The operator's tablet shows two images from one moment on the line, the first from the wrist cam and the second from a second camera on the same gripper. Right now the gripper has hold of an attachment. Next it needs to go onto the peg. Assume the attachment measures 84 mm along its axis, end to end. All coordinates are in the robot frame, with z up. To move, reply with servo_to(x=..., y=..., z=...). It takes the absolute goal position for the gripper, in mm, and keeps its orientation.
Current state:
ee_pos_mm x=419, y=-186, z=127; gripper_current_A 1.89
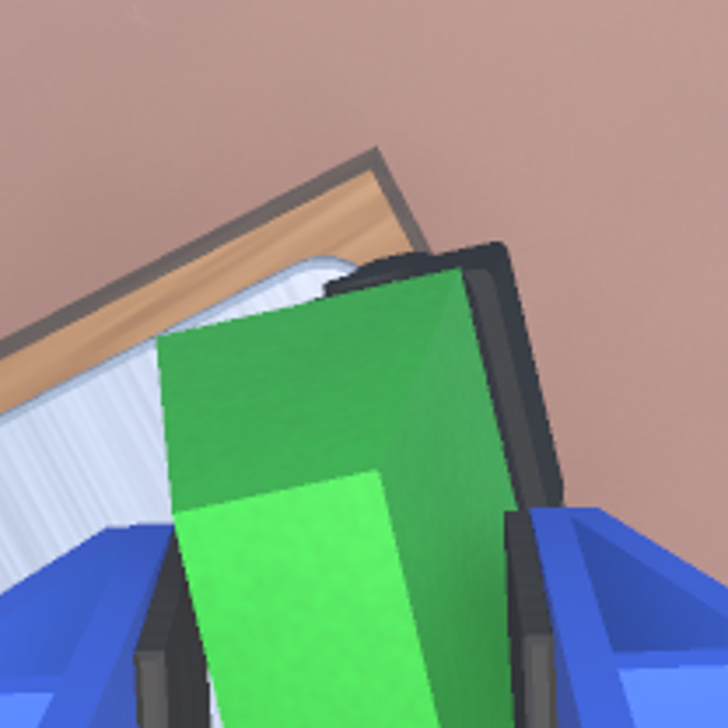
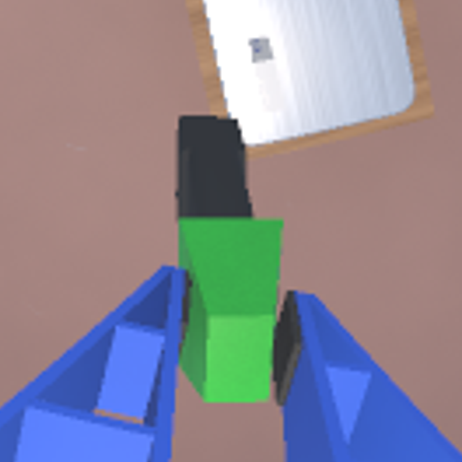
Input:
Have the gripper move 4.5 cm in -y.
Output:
servo_to(x=419, y=-231, z=127)
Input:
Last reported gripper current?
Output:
1.89 A
